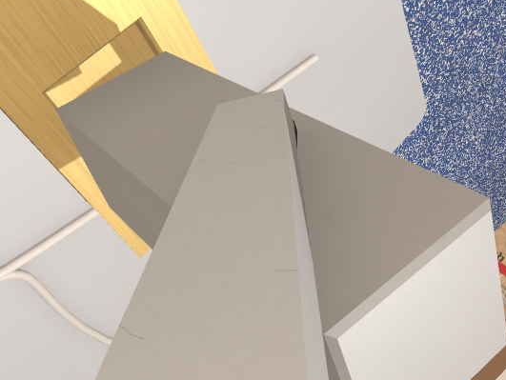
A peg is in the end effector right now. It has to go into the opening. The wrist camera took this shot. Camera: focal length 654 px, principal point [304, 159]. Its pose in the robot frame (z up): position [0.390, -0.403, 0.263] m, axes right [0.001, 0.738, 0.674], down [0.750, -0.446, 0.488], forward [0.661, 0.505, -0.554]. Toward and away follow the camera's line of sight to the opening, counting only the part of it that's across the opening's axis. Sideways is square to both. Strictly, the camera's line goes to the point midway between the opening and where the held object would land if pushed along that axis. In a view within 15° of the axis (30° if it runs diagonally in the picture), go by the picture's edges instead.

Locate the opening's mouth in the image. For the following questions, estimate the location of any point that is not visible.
[124, 97]
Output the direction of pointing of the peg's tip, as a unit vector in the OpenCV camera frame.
[-0.60, -0.32, 0.74]
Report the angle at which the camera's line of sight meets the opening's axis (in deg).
34
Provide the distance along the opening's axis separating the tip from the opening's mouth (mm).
16.5
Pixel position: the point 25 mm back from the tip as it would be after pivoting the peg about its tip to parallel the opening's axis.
[198, 180]
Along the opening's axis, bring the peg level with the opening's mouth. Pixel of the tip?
[101, 101]
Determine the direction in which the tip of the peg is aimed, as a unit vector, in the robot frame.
[0.25, 0.08, -0.97]
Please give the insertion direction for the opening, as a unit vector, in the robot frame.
[0.11, 0.04, -0.99]
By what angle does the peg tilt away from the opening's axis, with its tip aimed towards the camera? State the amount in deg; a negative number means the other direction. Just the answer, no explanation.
-8
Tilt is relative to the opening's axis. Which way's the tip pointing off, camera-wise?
Away from the camera.
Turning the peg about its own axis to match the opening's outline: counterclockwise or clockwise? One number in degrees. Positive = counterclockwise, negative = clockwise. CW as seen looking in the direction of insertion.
11
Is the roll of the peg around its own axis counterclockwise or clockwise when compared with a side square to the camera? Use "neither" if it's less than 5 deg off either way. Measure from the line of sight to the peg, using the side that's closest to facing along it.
clockwise
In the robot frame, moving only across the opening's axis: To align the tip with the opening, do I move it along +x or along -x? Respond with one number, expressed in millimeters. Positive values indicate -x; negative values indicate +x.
-1.5
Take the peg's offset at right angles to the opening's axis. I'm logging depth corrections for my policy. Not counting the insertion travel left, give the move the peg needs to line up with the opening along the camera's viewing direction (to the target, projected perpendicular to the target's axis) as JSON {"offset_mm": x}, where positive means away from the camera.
{"offset_mm": 4.1}
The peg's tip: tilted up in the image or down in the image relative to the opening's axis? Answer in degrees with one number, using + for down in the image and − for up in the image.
2
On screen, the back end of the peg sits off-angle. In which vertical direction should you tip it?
Down
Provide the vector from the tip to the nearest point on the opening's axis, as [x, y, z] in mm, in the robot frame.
[1.5, 5.5, 0.4]
